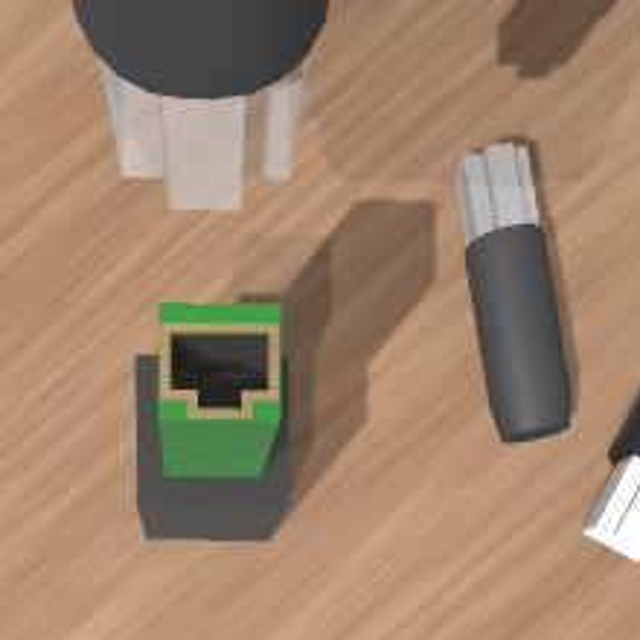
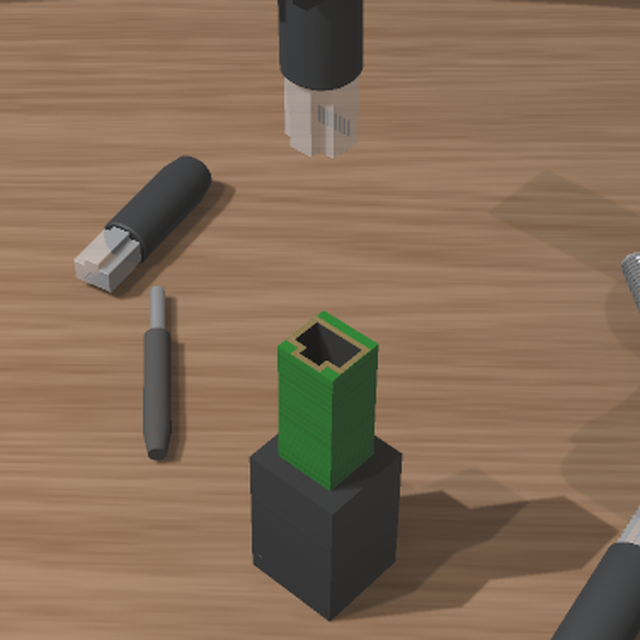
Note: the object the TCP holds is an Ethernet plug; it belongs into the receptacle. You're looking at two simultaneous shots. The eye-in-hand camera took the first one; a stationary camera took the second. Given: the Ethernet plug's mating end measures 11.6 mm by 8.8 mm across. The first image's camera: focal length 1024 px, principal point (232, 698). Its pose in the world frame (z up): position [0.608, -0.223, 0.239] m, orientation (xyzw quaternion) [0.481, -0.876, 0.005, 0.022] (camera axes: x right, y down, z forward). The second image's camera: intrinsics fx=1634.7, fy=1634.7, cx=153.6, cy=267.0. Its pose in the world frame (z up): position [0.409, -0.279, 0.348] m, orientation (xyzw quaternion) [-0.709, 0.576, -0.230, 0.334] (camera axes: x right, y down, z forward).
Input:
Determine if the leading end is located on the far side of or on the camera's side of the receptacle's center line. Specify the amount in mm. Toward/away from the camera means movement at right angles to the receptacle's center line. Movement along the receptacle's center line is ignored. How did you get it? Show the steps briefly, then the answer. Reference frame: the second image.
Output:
The second image: leading end at (321, 139), receptacle at (328, 344)
The first image: leading end at (206, 133), receptacle at (219, 362)
Let g be the gap along the axis, d the offset away from the second image's camera, and s the offset to the right in the second image
s ≈ -1.8 mm
In the second image it looks 36.8 mm out along the axis: 0.71 g + 0.71 d = 36.8
In the first image it looks -2.5 mm across the axis (right is positive): -0.72 d + 0.69 s = -2.5
Solving: g = 50.1 mm, d = 1.7 mm
Answer: 1.7 mm to the far side

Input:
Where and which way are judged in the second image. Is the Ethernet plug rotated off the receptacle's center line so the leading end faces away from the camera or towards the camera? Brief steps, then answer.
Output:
If it were straight, the Ethernet plug would be seen about 52° from end-on
It's seen about 54° from end-on
Its rear end leans 54 - 52 = 2° away from the camera, so its leading end points towards the camera
Answer: Towards

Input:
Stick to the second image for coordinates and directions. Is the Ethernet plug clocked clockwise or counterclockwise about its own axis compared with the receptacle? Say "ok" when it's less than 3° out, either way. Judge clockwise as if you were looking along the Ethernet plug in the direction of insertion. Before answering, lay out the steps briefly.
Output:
Across its leading end, its midline runs from (297, 126) to (346, 151)
Matched to the receptacle, that would run from (297, 127) to (346, 151)
So it's rolled about 1° clockwise
Answer: ok
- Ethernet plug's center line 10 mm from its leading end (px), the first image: (203, 41)
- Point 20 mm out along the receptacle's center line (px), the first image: (225, 298)
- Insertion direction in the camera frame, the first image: [-0.04, -0.01, 1.00]
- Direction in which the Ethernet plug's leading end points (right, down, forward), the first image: [-0.01, 0.00, 1.00]
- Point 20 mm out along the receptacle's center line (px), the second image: (329, 270)
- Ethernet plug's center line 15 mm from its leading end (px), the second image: (321, 69)
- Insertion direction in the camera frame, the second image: [0.06, 0.74, 0.67]
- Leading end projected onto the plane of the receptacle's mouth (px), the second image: (318, 338)
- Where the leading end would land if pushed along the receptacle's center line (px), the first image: (198, 360)
